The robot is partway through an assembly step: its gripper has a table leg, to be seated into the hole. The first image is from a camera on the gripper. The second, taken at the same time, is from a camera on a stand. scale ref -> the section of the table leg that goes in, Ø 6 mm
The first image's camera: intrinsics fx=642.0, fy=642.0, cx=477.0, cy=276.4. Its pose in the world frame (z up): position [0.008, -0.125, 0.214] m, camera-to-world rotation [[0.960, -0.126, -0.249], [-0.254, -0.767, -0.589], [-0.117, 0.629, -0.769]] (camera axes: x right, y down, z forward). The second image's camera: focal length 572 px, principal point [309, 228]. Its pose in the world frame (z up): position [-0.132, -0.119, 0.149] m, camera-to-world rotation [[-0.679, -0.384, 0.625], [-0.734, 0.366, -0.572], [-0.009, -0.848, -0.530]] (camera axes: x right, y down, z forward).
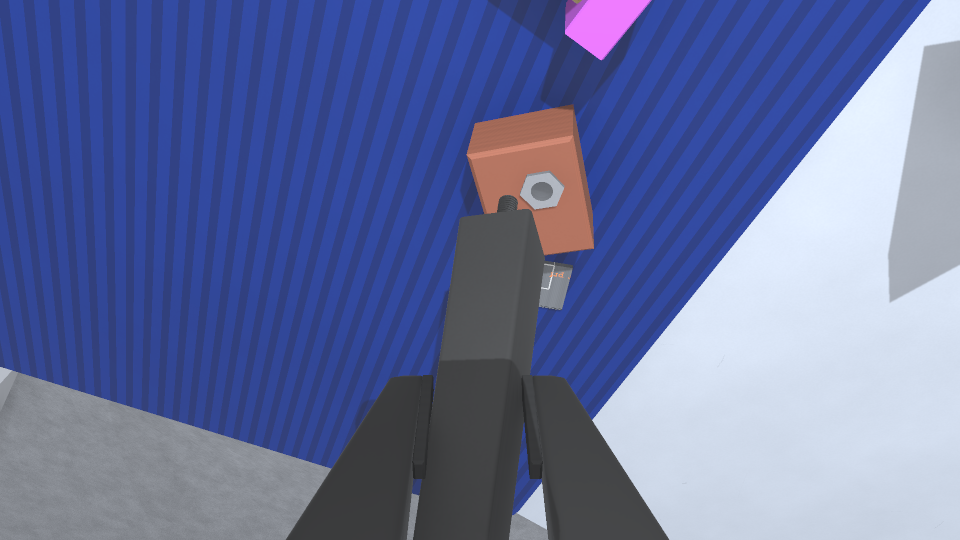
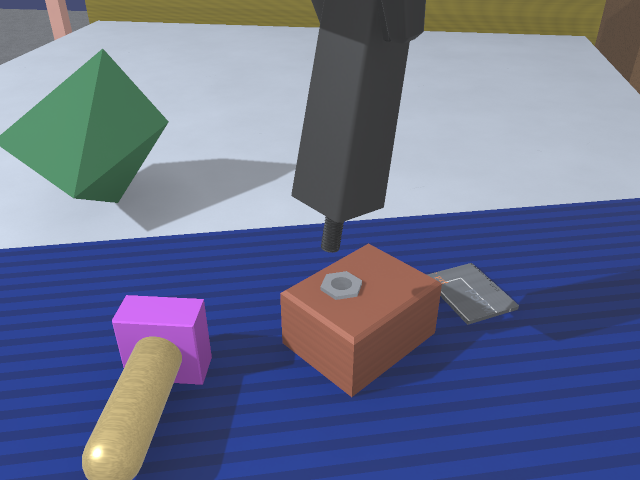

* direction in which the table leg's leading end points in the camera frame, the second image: [-0.12, 0.87, 0.47]
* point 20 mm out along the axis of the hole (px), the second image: [342, 235]
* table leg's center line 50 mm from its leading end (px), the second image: [356, 88]
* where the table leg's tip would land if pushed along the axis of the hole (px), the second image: [329, 308]
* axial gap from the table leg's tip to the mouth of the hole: 24 mm

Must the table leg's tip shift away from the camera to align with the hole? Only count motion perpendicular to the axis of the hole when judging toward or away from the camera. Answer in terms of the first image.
yes

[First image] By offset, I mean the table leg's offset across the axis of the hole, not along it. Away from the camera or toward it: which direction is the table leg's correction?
Away from the camera.
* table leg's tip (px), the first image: [508, 201]
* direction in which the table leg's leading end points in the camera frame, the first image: [0.12, -0.73, 0.67]
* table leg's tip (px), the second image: [330, 248]

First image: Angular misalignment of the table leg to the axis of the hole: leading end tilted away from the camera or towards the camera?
towards

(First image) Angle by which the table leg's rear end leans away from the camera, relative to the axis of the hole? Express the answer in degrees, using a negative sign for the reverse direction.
8.3
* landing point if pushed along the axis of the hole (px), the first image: [514, 162]
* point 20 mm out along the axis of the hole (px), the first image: [539, 225]
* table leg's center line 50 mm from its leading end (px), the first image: [490, 334]
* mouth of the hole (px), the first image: [541, 191]

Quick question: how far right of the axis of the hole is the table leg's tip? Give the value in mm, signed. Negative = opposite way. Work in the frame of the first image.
-10
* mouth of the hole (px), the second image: [341, 283]
